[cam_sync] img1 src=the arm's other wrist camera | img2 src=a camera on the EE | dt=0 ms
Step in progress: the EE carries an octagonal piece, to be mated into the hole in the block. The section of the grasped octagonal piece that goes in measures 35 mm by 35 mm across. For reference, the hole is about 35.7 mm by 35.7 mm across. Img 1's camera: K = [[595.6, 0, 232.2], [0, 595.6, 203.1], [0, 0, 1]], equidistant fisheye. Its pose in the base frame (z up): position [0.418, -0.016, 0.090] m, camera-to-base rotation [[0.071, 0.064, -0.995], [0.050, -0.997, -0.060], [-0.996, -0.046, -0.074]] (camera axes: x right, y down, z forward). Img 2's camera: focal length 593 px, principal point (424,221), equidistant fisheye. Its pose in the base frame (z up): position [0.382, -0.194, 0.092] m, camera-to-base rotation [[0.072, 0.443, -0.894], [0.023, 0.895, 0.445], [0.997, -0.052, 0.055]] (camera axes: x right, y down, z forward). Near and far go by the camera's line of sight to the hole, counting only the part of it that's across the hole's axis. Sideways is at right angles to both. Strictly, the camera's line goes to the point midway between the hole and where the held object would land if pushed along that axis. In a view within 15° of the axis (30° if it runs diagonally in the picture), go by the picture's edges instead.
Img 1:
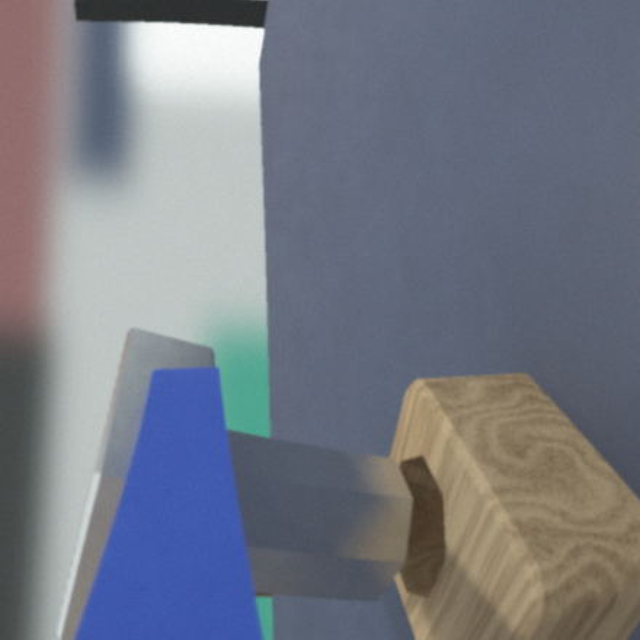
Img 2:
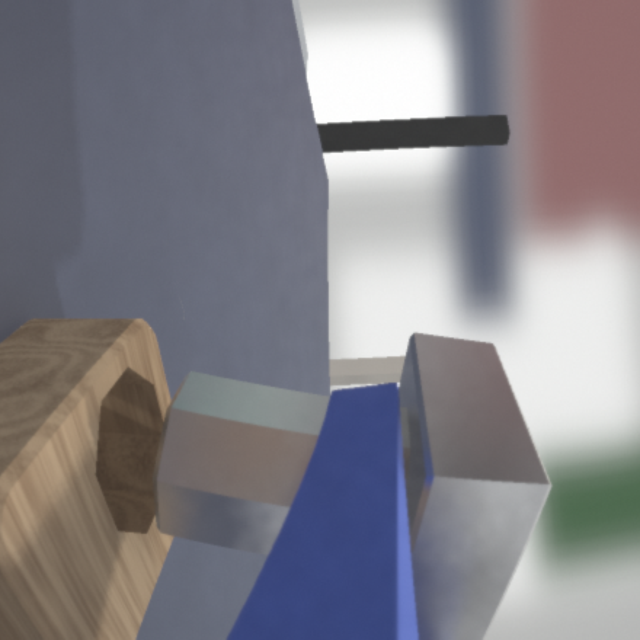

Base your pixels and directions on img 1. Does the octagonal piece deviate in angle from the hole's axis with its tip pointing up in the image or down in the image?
down

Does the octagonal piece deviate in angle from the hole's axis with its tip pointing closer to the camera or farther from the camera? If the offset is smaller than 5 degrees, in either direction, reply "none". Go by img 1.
farther

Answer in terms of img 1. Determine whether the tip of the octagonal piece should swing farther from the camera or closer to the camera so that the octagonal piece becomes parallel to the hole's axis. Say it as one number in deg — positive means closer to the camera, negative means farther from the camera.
10
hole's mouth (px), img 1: (415,526)
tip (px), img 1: (377,530)
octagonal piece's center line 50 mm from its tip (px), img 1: (174,499)
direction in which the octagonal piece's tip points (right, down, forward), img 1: [0.96, 0.27, 0.12]
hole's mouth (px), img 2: (135,452)
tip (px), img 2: (176,454)
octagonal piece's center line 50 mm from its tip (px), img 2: (405,491)
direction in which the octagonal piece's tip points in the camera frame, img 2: [-0.98, -0.17, -0.12]
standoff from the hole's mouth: 10 mm
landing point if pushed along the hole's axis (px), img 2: (135,452)
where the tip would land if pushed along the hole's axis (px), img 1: (414,526)
